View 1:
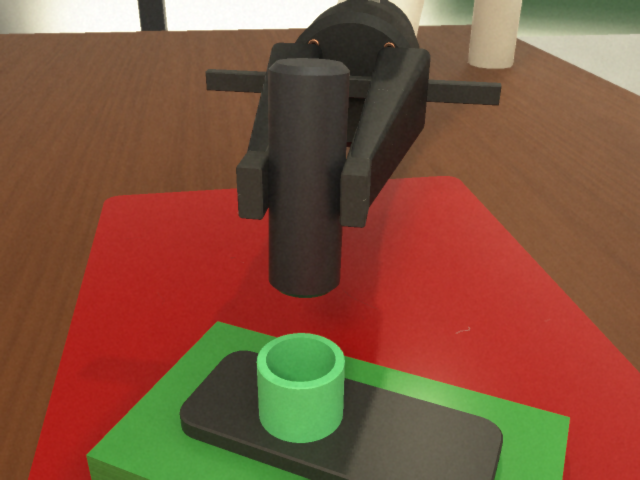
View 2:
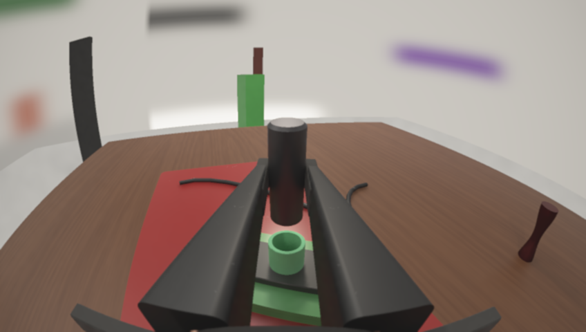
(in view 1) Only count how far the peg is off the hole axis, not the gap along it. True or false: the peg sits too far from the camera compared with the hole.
True
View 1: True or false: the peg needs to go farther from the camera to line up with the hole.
False
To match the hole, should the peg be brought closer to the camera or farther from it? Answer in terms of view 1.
Closer
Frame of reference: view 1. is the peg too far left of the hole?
no
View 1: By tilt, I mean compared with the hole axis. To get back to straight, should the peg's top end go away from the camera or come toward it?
Toward
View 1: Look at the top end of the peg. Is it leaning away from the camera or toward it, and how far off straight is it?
Away from the camera, 6 degrees
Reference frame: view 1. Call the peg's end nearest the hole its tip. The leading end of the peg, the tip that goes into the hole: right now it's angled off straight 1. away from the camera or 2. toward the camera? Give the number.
2
